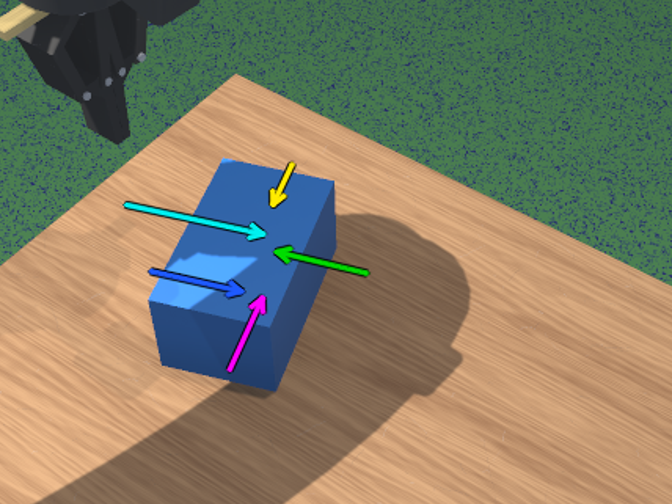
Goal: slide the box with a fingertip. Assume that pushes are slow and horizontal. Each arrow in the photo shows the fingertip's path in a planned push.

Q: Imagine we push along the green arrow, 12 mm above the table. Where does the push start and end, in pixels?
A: From [366, 273] to [276, 251]

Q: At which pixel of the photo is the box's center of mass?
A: [248, 272]

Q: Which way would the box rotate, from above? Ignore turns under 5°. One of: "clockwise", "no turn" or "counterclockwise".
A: counterclockwise
